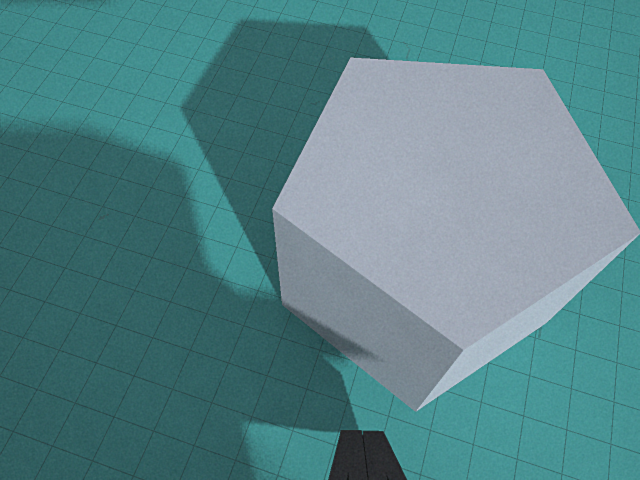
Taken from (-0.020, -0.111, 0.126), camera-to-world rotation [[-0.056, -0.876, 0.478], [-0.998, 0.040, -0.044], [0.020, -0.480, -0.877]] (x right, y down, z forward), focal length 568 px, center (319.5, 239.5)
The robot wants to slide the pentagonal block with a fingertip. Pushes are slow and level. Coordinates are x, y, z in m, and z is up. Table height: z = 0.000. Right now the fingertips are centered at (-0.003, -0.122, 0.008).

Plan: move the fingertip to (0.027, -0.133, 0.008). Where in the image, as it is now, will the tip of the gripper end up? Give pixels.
(399, 303)

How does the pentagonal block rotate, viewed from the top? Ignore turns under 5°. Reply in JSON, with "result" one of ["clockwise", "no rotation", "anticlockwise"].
{"result": "no rotation"}

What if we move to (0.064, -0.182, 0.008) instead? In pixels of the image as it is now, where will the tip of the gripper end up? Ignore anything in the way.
(567, 161)
